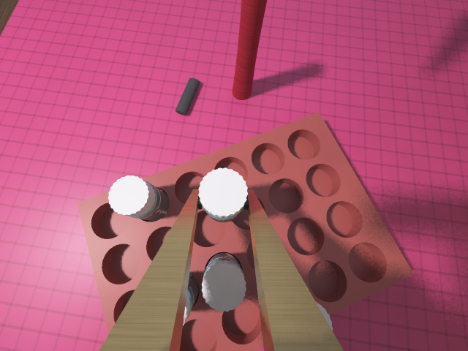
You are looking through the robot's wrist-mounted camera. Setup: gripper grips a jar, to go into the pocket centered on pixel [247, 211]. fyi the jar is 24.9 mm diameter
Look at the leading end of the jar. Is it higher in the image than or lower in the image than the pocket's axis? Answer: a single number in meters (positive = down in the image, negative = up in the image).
-0.004
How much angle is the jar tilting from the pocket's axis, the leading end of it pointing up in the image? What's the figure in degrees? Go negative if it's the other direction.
0
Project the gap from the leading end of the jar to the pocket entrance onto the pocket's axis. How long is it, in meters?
Unclear when looking along the axis: probably 0.000 to 0.012 m. A side view would help.
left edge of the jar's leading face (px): (208, 205)
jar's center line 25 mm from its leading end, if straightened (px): (223, 200)
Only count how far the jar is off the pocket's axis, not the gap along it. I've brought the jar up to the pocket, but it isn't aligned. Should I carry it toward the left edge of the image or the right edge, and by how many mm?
The right edge, 19 mm
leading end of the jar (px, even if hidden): (223, 205)
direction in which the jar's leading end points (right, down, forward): [-0.01, 0.25, 0.97]
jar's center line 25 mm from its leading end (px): (223, 200)
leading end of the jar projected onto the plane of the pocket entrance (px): (223, 206)
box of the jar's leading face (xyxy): [208, 191, 237, 219]
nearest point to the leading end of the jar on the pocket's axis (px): (248, 210)
